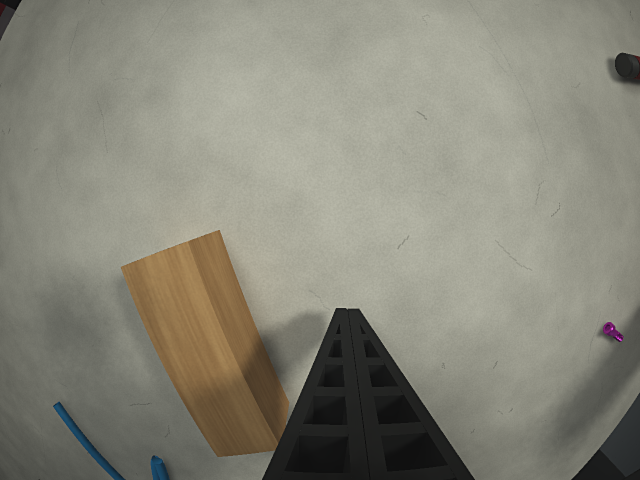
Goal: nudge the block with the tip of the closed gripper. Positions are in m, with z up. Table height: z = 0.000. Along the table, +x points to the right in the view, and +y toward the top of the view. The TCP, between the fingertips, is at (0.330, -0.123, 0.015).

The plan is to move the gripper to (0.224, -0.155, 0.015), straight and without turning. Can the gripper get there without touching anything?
No.

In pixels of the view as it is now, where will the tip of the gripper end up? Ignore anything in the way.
(120, 370)

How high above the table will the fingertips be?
0.015 m
